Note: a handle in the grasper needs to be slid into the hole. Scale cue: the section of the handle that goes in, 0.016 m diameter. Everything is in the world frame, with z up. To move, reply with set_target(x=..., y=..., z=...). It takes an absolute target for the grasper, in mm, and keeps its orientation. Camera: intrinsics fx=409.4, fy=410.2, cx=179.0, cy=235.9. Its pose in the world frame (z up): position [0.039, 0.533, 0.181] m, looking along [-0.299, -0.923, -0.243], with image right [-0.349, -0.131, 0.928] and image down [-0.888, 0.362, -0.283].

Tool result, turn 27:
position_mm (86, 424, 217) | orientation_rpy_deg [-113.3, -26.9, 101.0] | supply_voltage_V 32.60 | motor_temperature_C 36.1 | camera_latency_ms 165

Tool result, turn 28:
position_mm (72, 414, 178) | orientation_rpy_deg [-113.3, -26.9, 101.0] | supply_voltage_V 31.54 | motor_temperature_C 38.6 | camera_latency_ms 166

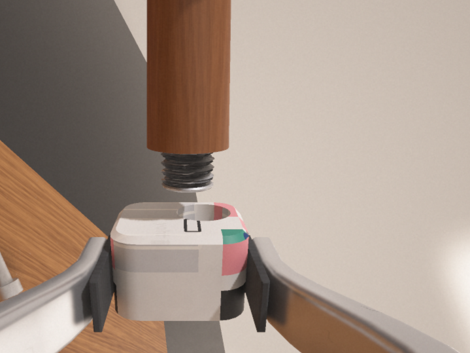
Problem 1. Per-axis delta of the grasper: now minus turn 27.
(-14, -10, -39)

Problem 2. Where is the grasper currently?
(72, 414, 178)

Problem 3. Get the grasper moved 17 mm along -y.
set_target(x=72, y=397, z=178)
